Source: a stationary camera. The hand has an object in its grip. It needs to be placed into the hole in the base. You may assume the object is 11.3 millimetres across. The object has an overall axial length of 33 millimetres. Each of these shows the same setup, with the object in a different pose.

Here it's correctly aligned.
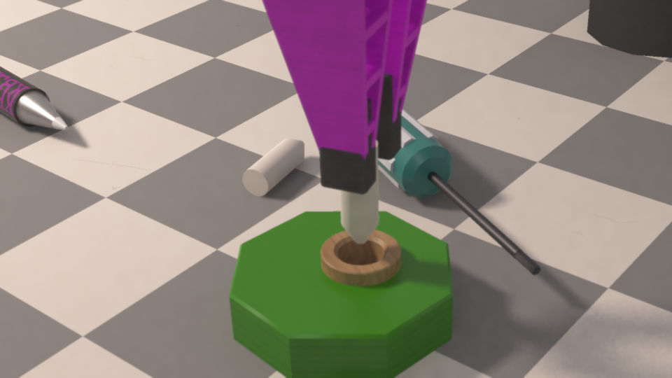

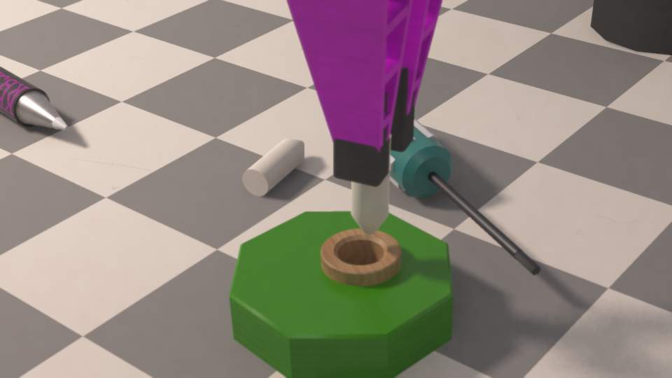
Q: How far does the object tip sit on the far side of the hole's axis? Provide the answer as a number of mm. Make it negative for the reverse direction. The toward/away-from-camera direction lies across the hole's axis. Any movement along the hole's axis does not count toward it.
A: 1.9
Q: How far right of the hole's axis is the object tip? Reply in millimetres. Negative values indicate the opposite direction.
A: 2.8
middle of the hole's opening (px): x=360, y=249

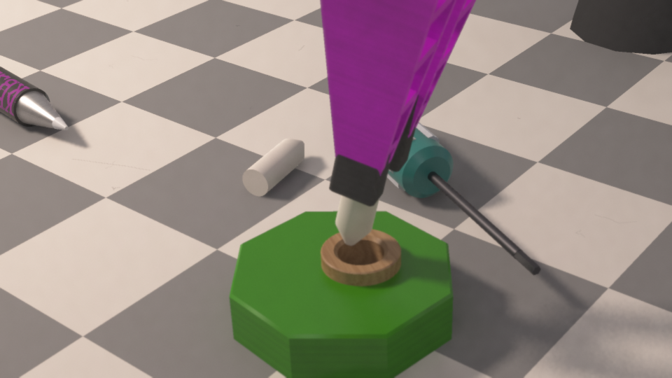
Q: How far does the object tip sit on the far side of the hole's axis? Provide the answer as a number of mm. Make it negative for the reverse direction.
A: 3.2
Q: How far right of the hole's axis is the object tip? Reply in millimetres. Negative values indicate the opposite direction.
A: -3.3
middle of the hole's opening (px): x=360, y=249

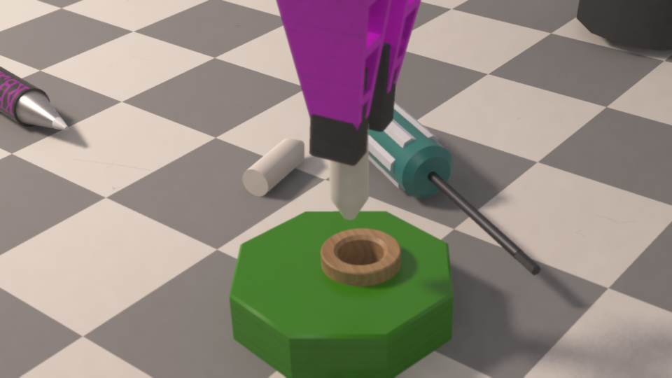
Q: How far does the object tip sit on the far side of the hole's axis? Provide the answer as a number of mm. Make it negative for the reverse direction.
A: -5.0
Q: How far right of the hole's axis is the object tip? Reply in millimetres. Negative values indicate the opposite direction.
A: -3.1
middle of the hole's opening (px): x=360, y=249

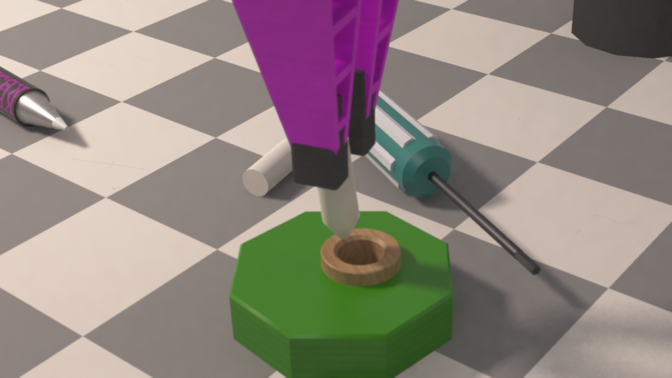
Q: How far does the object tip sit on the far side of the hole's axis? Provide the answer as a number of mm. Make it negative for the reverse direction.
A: 0.5
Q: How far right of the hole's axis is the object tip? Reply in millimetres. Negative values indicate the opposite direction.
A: -5.0
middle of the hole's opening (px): x=360, y=249

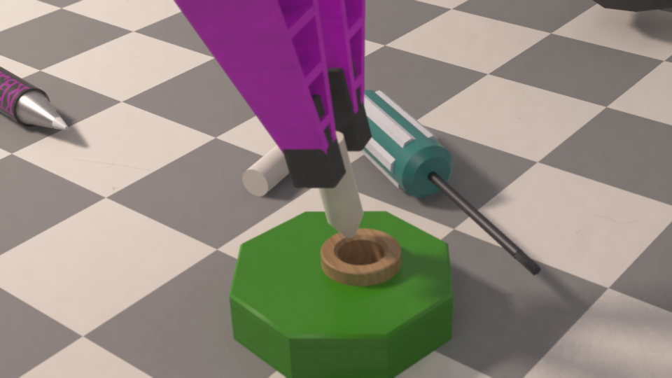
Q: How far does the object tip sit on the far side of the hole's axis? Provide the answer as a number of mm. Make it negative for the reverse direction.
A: 4.9
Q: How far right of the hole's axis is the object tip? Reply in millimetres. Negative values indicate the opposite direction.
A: -3.0
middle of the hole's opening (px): x=360, y=249

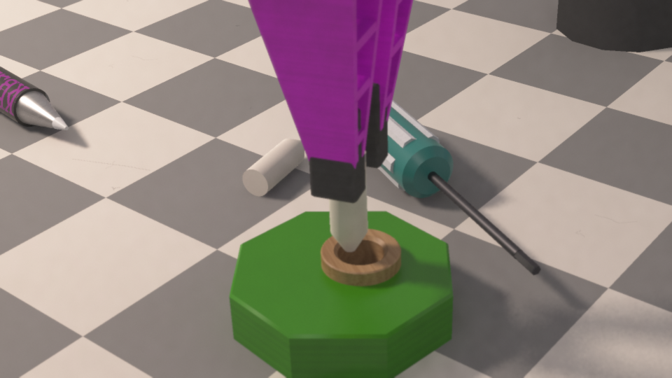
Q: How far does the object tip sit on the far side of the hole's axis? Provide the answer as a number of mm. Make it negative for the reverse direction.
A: 0.4
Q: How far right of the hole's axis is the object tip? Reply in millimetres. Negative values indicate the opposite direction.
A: -3.3
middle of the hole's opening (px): x=360, y=249
